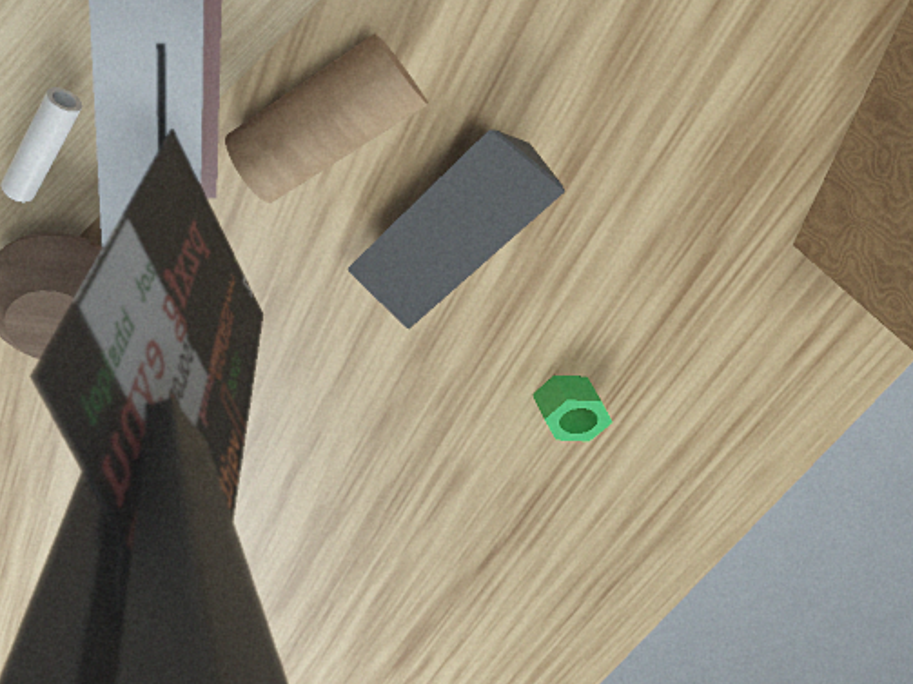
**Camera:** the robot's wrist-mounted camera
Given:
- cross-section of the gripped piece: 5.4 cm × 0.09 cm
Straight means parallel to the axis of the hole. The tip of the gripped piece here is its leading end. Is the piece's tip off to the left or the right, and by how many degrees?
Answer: The right, 10°
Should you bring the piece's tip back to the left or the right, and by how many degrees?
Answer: The left, 10°
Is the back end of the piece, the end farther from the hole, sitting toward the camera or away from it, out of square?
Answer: Toward the camera
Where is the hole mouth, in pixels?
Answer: [161, 134]
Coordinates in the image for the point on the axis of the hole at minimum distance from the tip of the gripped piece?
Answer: [155, 186]
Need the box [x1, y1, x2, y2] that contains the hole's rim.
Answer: [156, 43, 166, 216]
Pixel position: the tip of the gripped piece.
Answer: [217, 223]
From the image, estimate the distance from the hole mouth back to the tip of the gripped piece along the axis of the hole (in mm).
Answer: 24.3
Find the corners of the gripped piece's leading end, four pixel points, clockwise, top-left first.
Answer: [172, 134], [175, 132], [261, 309], [258, 310]
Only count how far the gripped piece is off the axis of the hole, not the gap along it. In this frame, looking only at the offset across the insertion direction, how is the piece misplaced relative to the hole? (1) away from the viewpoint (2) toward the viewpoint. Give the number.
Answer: 1
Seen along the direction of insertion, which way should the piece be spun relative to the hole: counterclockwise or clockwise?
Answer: It should be spun clockwise.
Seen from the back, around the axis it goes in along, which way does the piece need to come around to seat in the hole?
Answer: Clockwise
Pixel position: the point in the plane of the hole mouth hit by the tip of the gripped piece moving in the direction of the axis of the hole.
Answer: [216, 168]
